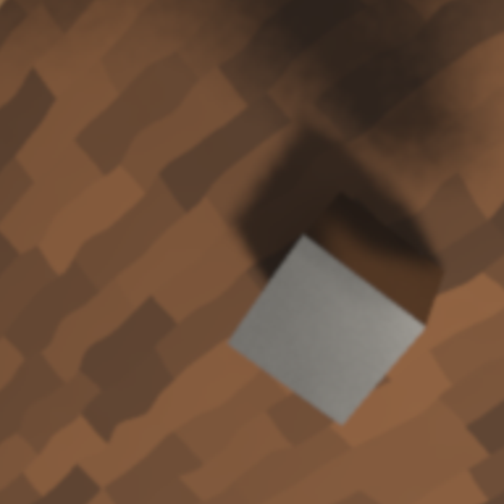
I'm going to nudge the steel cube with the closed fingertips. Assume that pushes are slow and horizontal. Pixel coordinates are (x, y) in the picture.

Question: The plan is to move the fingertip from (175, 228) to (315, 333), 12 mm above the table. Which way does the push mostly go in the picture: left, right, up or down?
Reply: right

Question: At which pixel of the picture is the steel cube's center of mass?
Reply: (339, 304)

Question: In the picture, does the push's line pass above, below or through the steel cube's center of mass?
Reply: Below it

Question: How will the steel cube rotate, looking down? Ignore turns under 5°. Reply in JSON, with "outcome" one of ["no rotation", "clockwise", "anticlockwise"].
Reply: {"outcome": "anticlockwise"}
